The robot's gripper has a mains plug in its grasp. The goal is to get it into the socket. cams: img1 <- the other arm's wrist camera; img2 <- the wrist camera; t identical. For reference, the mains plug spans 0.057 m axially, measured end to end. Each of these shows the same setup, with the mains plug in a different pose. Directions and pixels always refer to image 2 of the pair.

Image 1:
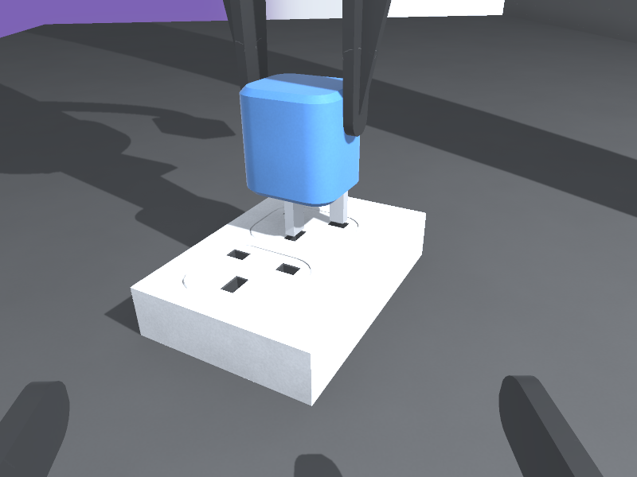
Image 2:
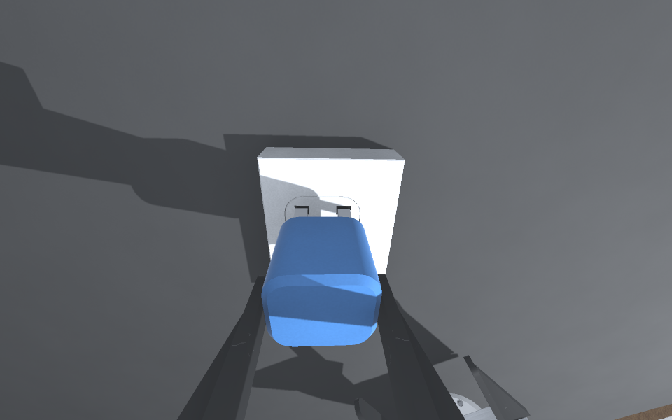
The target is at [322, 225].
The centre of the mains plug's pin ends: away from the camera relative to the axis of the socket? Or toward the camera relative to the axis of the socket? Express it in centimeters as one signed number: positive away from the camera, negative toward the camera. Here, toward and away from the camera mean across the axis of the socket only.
0.00

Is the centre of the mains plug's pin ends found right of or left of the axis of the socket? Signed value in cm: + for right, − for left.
0.00

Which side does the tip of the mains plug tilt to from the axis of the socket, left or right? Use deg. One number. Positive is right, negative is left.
0.0

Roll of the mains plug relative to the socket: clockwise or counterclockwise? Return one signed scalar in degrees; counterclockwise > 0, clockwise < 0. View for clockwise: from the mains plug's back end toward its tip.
0.0

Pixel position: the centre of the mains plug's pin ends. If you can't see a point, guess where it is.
[322, 226]

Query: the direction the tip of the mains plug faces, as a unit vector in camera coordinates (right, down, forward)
[-0.05, -0.47, 0.88]

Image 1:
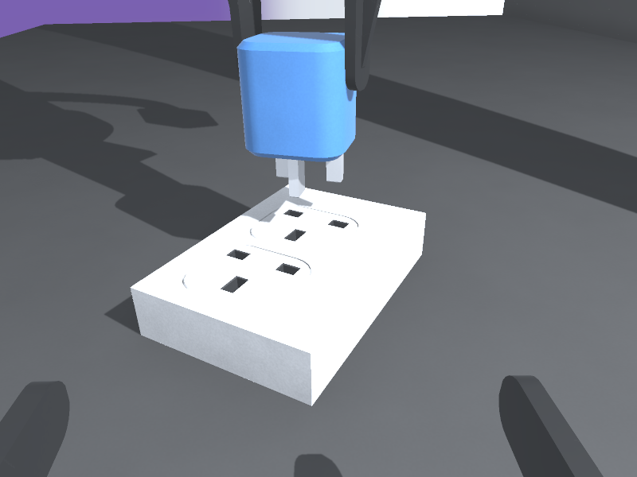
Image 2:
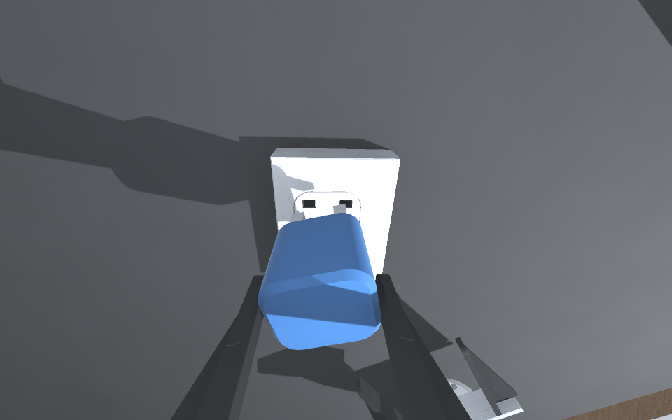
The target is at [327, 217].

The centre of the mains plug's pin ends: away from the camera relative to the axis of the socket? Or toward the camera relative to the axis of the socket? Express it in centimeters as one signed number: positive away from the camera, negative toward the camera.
-0.39

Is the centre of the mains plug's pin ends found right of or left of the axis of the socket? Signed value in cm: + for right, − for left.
-0.24

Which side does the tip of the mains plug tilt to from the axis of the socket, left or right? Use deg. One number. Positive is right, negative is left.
0.4

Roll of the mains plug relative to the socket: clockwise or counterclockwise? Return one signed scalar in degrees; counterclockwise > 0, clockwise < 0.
13.0

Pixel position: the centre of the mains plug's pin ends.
[323, 226]

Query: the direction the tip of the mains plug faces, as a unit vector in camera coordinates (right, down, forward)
[-0.04, -0.47, 0.88]

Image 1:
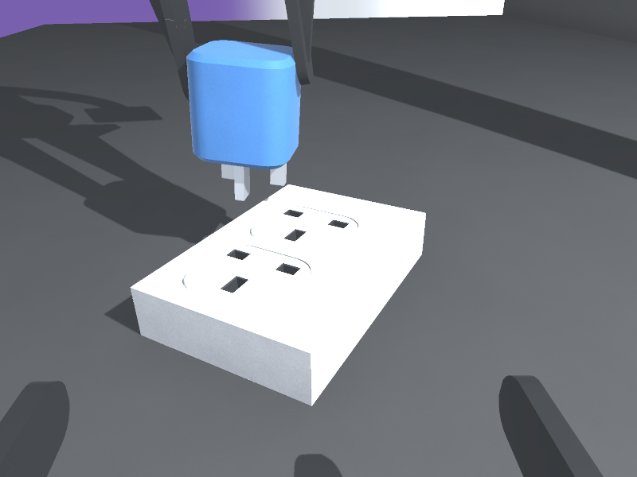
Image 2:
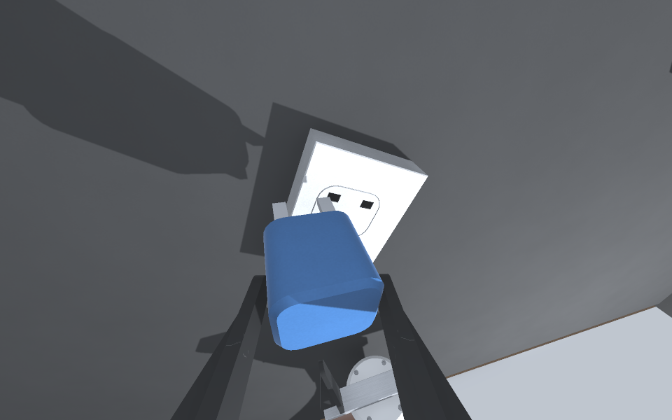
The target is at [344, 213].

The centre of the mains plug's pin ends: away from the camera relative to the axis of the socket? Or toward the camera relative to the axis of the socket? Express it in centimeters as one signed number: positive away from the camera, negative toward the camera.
-1.50

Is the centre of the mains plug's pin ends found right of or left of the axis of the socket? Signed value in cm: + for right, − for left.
-2.34

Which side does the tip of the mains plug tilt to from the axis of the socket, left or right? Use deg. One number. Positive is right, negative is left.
-3.9

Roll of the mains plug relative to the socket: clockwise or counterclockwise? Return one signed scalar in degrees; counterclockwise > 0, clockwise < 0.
18.7

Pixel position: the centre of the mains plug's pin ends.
[302, 217]

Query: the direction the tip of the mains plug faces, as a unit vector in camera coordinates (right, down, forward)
[-0.28, -0.59, 0.76]

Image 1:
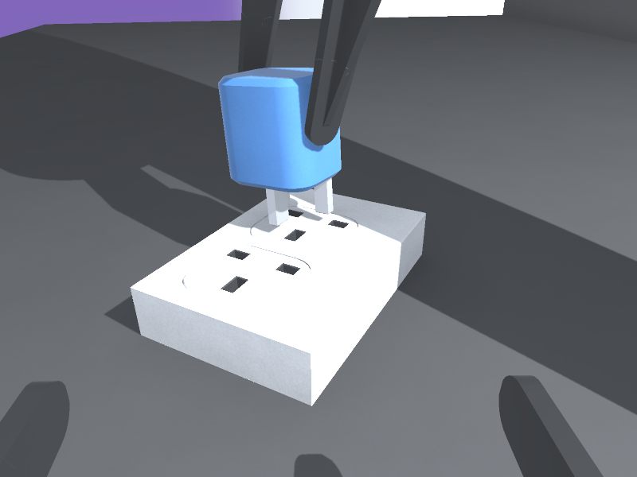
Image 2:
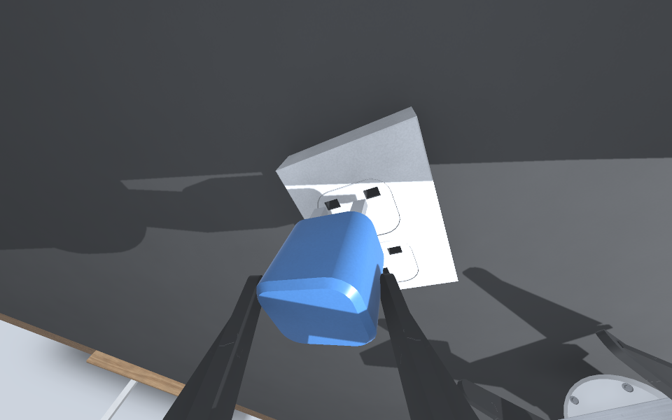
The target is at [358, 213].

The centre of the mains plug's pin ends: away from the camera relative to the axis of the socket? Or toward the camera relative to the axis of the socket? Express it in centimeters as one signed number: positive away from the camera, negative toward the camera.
0.37

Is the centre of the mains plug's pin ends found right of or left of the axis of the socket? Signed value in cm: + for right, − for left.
-0.55

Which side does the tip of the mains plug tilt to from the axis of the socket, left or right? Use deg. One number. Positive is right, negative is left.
4.7

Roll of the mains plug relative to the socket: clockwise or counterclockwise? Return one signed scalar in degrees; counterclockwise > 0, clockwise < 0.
-3.3

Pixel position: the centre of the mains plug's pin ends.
[346, 221]

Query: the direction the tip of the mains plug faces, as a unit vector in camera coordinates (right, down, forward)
[0.23, -0.54, 0.81]

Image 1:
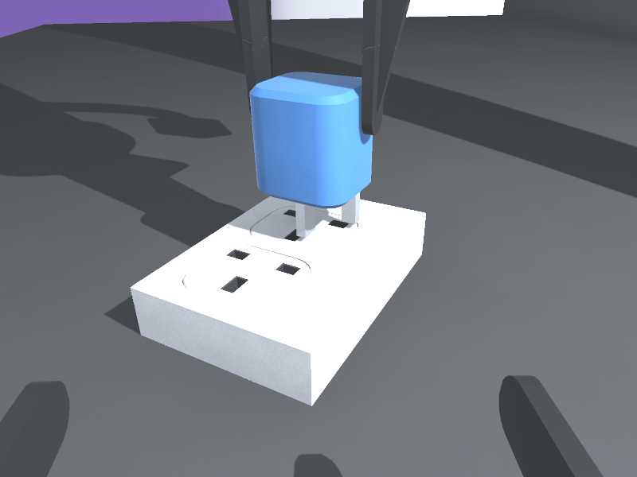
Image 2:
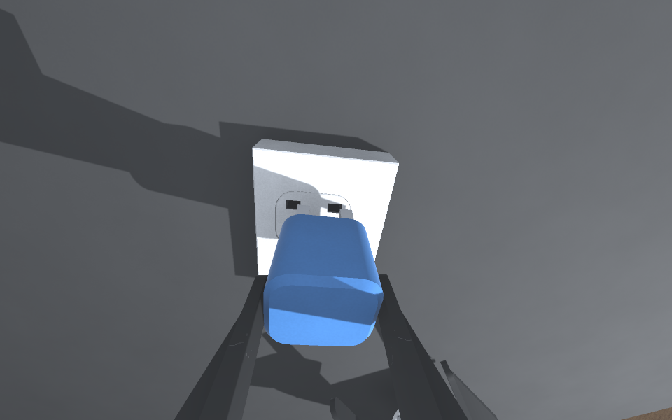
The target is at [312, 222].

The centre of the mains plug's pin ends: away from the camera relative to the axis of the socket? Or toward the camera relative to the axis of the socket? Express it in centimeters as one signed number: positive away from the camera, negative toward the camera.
0.04

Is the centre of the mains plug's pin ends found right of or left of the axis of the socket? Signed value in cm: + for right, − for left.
0.55

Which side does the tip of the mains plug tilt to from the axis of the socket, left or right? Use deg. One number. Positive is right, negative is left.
0.1

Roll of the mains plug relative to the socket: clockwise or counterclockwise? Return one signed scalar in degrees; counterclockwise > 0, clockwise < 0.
-1.0

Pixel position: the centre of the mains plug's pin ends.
[322, 225]

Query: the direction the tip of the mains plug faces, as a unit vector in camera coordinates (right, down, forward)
[-0.05, -0.49, 0.87]
